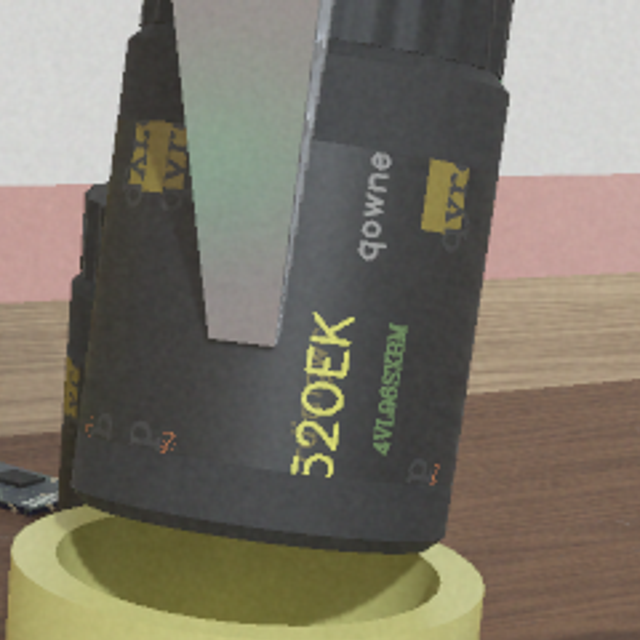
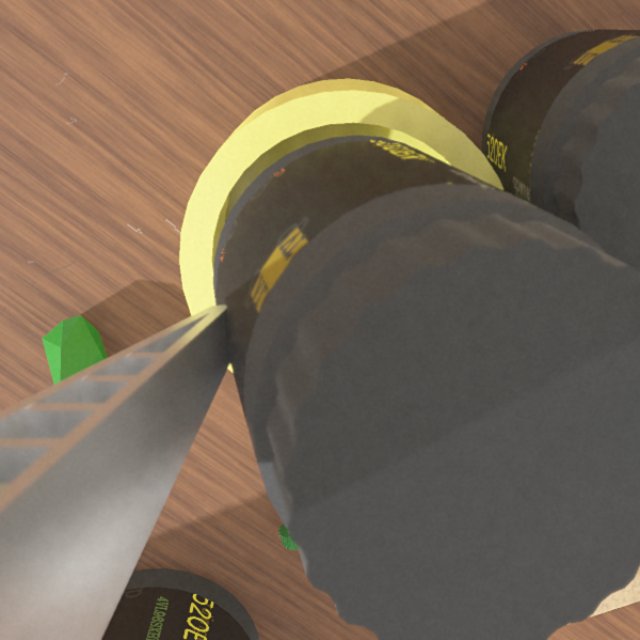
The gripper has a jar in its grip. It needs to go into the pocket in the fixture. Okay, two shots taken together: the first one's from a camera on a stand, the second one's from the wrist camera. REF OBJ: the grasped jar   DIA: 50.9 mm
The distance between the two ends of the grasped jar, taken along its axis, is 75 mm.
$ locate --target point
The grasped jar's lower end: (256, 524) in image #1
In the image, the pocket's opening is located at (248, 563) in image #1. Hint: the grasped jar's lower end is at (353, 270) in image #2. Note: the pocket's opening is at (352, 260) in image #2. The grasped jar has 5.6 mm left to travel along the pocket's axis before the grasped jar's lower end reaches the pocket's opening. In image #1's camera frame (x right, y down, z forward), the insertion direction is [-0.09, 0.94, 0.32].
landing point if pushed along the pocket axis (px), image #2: (352, 263)
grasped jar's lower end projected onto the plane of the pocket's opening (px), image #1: (252, 563)
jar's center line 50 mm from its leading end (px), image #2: (437, 372)
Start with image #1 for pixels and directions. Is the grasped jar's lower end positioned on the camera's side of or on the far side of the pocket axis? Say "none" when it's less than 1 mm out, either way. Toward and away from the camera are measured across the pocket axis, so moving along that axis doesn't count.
none
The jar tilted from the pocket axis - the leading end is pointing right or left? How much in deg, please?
left, 3°
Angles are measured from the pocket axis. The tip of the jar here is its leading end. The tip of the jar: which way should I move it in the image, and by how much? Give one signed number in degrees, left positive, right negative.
-3°
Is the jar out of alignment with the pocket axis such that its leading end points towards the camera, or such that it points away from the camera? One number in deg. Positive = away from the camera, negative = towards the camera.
-11
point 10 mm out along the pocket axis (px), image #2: (353, 274)
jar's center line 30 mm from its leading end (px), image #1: (286, 302)
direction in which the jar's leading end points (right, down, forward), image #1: [-0.14, 0.98, 0.14]
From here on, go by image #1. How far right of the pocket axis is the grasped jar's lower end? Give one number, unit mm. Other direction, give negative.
0.6
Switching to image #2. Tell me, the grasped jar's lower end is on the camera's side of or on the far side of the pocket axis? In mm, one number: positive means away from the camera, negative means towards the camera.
0.6
